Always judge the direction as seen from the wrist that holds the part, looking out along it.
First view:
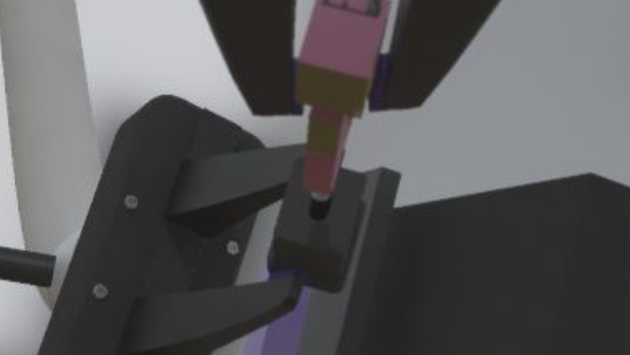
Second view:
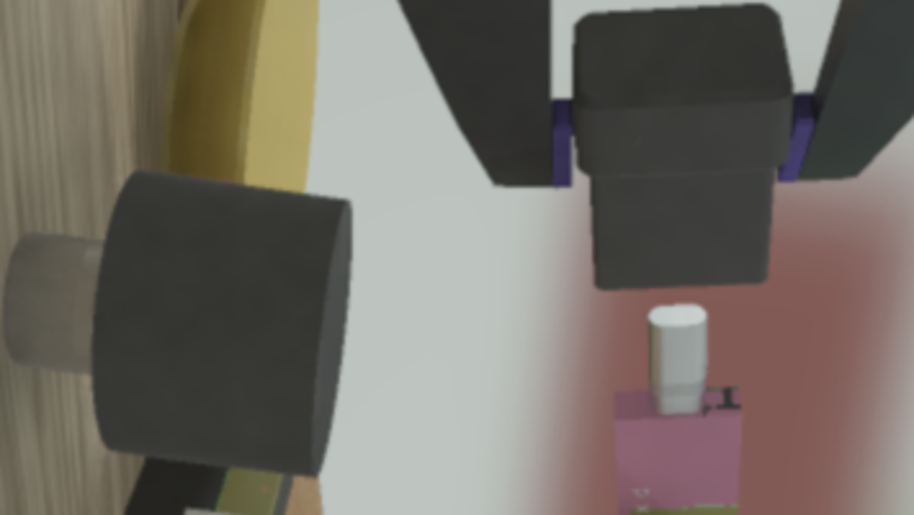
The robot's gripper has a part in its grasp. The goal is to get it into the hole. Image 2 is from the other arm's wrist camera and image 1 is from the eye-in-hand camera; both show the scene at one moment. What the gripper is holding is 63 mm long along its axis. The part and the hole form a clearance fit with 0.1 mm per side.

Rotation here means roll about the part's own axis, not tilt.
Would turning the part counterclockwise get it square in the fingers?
Yes

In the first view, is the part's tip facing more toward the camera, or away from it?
Away
